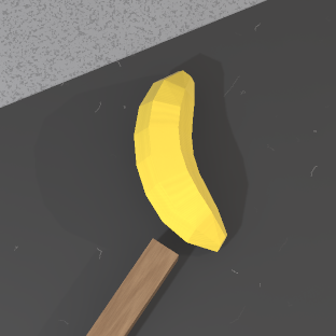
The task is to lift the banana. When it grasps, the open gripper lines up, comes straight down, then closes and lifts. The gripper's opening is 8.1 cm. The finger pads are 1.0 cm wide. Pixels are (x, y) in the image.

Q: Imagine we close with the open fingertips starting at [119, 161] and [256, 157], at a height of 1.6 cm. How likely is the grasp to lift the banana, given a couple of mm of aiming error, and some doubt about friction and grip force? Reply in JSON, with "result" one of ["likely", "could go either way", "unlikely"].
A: {"result": "could go either way"}
